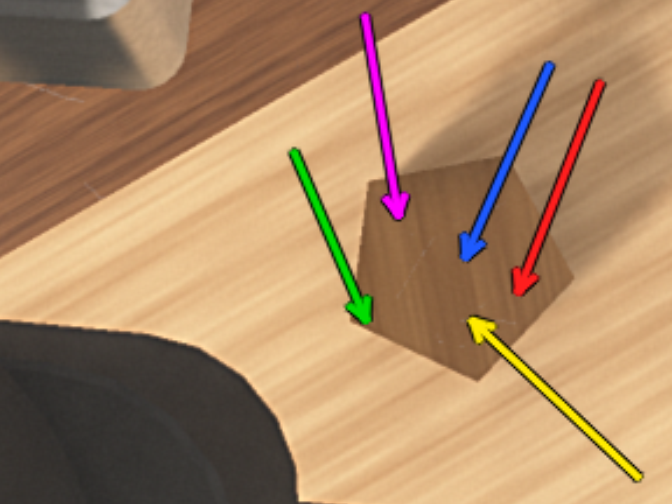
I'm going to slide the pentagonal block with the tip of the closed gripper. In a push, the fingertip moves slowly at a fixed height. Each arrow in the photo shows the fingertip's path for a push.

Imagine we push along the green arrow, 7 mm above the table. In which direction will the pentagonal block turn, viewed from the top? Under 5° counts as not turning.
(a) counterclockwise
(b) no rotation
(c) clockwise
a
